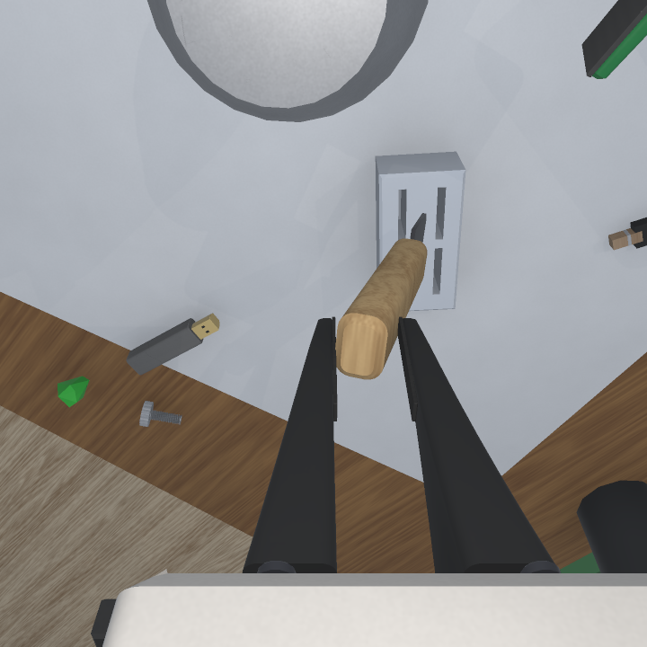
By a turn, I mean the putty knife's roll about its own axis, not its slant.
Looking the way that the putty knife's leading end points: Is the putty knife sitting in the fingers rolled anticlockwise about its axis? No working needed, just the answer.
no
